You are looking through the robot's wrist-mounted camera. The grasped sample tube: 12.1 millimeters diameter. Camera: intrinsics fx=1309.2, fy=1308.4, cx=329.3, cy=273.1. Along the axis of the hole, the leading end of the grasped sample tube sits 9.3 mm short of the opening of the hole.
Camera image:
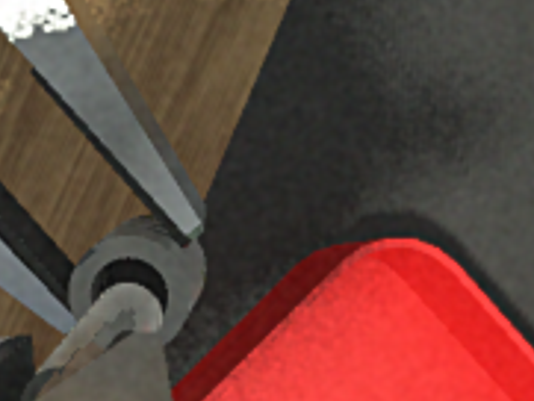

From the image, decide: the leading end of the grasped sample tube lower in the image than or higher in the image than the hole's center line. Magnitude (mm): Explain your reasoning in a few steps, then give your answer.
Tip at [128, 315], hole at [129, 295]
Gap along the axis ≈ 9.3 mm
Pushed straight in, it lands at [136, 305]
Its miss has a component of 9.3 px down in the image
Scale that way ≈ 5.33 px/mm
Offset = 9.3 / 5.33 = 1.7 mm
Answer: 1.7 mm lower
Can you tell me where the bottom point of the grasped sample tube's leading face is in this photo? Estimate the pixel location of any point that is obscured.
[129, 345]
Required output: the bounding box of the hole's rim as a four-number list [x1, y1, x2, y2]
[90, 257, 168, 333]
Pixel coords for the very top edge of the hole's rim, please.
[128, 257]
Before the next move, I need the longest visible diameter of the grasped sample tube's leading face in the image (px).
62
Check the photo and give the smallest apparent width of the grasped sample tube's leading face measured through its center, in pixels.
59
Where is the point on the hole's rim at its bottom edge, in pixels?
[130, 333]
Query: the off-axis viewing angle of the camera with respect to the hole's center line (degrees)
14
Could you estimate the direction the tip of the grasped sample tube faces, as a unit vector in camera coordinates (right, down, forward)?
[-0.01, -0.18, 0.98]
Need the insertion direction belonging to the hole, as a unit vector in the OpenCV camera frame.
[0.01, -0.18, 0.98]
